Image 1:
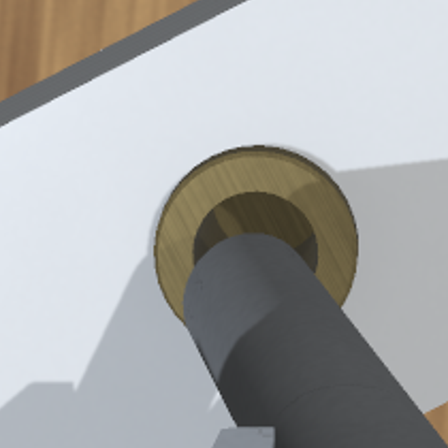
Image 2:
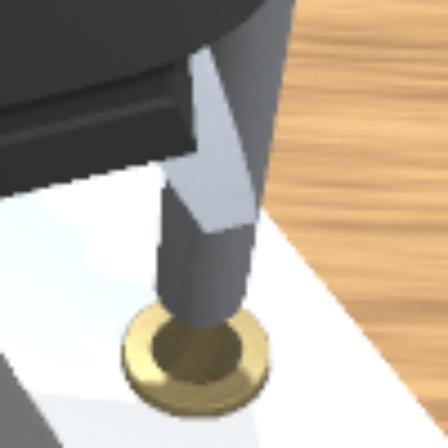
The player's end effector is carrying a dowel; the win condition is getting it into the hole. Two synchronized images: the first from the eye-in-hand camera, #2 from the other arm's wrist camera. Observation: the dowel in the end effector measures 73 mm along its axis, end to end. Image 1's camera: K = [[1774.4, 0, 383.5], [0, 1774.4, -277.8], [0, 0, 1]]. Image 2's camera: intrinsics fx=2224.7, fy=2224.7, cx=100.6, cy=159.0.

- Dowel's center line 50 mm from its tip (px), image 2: (226, 77)
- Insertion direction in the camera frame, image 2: [-0.01, 0.70, 0.72]
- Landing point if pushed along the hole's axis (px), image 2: (196, 347)
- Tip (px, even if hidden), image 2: (200, 289)
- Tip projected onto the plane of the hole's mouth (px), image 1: (254, 254)
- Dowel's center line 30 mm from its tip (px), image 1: (334, 434)
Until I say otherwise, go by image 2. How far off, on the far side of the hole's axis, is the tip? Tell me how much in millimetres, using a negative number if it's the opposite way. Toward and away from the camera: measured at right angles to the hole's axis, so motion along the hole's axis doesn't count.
0.1
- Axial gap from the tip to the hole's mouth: 10.9 mm
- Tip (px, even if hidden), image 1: (244, 293)
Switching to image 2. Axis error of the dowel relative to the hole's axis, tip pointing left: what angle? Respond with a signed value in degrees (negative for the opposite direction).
1
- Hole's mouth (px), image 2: (196, 348)
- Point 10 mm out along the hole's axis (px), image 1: (246, 290)
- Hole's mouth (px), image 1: (255, 254)
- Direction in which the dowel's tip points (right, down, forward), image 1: [-0.28, -0.01, 0.96]
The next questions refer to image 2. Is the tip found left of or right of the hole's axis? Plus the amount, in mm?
0.0 mm
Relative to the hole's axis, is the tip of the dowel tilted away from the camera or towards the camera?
Away
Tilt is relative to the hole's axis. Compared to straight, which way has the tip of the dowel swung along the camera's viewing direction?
Away from the camera
